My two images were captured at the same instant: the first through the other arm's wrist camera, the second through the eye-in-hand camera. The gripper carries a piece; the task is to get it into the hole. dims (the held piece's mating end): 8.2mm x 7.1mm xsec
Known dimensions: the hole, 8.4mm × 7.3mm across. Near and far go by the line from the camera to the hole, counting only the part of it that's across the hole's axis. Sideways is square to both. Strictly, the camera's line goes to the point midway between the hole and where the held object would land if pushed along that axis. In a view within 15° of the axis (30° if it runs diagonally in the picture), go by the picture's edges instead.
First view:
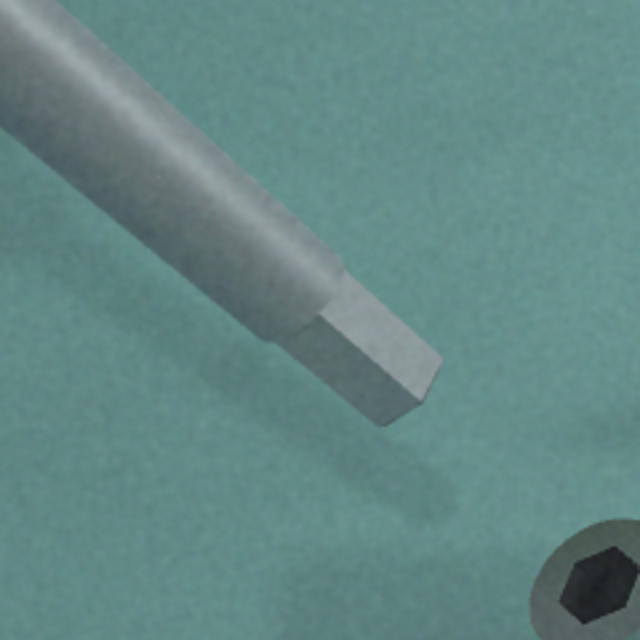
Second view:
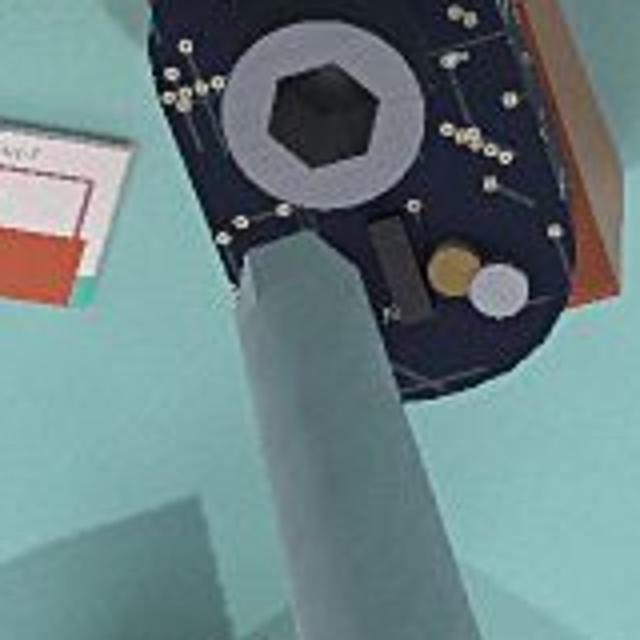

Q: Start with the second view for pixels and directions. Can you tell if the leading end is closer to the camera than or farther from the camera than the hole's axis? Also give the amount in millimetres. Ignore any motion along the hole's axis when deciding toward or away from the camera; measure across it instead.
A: 0.0 mm

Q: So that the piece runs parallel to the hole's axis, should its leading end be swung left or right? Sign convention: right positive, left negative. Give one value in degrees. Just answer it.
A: 8

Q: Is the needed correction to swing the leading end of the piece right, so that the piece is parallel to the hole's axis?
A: yes

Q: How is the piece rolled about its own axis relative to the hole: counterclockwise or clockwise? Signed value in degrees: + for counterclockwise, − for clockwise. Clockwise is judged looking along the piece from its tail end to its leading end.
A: 0

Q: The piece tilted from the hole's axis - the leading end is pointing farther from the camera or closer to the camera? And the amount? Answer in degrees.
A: 9 degrees farther

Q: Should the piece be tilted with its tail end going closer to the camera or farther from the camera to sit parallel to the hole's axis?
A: farther
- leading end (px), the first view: (406, 389)
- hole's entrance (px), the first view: (599, 584)
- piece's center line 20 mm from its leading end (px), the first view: (180, 195)
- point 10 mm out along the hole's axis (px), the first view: (537, 522)
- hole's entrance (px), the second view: (323, 116)
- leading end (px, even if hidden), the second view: (295, 288)
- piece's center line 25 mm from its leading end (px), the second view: (333, 432)
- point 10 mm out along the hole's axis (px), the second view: (313, 172)
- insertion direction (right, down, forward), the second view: [0.05, -0.40, 0.91]
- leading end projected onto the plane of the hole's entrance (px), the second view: (323, 117)
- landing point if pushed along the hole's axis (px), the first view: (600, 584)
